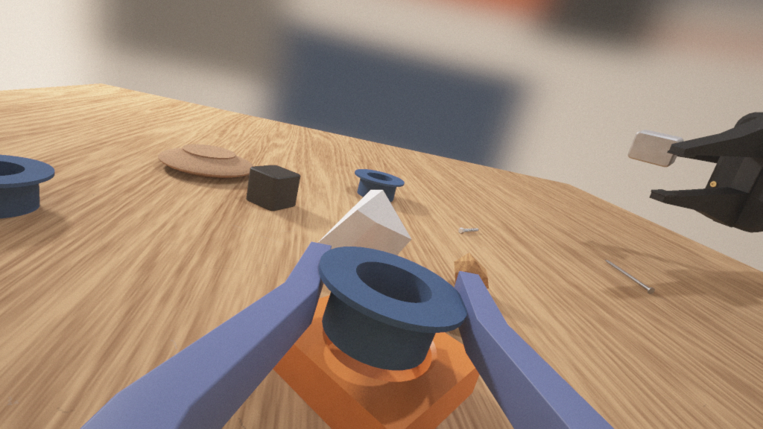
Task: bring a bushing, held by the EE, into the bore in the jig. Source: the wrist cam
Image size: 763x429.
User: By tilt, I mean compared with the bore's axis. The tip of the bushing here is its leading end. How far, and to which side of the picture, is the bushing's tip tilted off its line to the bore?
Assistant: 5° to the left

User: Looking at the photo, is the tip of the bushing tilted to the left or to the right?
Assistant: To the left.

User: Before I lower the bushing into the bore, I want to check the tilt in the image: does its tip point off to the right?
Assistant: No

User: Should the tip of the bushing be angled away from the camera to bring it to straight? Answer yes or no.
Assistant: yes

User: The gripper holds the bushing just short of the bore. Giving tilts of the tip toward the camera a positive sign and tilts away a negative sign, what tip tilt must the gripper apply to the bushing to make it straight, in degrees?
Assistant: -4°

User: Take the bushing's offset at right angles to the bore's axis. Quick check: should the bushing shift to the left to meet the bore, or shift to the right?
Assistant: It should shift to the right.

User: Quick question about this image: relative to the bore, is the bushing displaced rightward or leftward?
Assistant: It's displaced leftward.

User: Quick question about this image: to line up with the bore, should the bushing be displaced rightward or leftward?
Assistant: It should be displaced rightward.

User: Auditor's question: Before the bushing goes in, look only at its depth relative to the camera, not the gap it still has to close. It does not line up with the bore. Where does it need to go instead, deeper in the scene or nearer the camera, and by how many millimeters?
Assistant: Deeper in the scene, 10.7 mm

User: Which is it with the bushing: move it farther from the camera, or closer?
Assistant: Move it farther from the camera, 10.7 mm.

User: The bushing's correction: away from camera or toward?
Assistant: Away from the camera.
